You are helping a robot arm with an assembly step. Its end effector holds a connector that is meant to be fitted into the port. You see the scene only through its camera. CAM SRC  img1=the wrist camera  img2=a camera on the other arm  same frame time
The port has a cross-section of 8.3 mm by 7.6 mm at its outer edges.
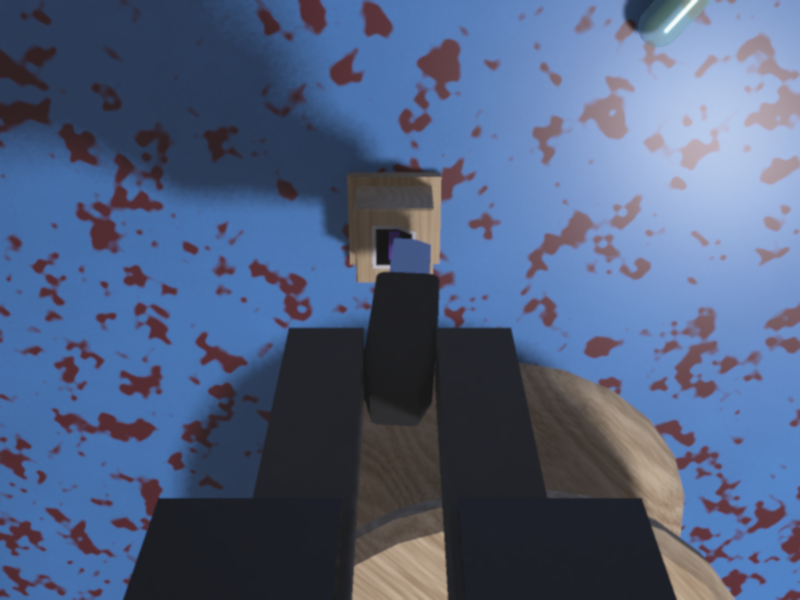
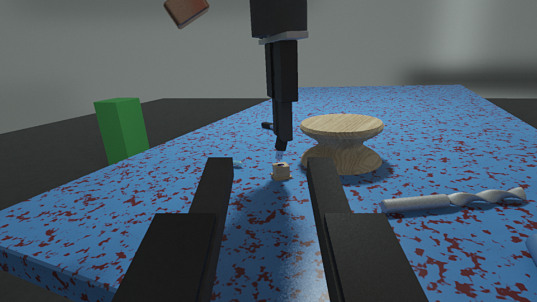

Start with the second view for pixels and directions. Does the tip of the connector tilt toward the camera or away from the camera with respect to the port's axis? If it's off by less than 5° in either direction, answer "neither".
neither

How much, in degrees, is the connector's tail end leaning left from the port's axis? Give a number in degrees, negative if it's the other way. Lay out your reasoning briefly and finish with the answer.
Tip at (278, 158)
20 mm back along its center line: (281, 143)
If it were straight, that would be at (277, 142)
The difference has a component of 4.0 px right
At about 0.84 px/mm, that's 4.0 / 0.84 = 4.8 mm
Its tail end leans asin(4.8 / 20) = 14° that way, so its tip points left
Answer: -14

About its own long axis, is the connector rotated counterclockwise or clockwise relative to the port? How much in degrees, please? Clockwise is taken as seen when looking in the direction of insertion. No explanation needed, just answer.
0°

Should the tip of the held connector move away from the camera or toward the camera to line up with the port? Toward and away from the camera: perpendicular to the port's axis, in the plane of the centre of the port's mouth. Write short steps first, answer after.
The second view: tip at (278, 158), port at (280, 164)
The first view: tip at (412, 254), port at (394, 247)
Let g be the gap along the axis, d the offset away from the second view's camera, and s the offset to the right in the second view
s ≈ -2.8 mm
In the second view it looks 7.7 mm out along the axis: 0.93 g + 0.37 d = 7.7
In the first view it looks 3.7 mm across the axis (right is positive): 0.97 d - 0.26 s = 3.7
Solving: g = 7.1 mm, d = 3.1 mm
Answer: Toward
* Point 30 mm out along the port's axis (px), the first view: (393, 320)
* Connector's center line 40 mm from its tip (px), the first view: (395, 406)
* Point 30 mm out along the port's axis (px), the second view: (279, 141)
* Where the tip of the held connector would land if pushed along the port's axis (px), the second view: (278, 163)
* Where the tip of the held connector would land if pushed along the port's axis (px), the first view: (412, 239)

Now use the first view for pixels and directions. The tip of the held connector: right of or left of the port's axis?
Right

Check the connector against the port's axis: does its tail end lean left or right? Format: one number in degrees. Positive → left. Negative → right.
5
